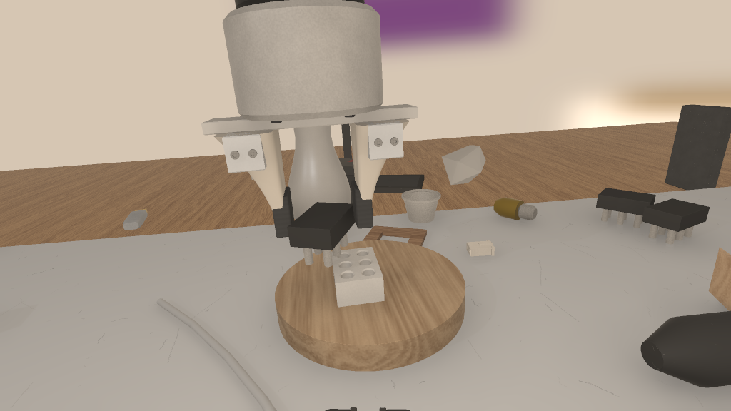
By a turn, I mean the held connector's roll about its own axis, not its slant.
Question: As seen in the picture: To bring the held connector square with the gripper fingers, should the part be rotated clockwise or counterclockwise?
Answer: counterclockwise
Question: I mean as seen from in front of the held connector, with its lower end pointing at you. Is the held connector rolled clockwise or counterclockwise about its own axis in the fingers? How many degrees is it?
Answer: 27 degrees counterclockwise
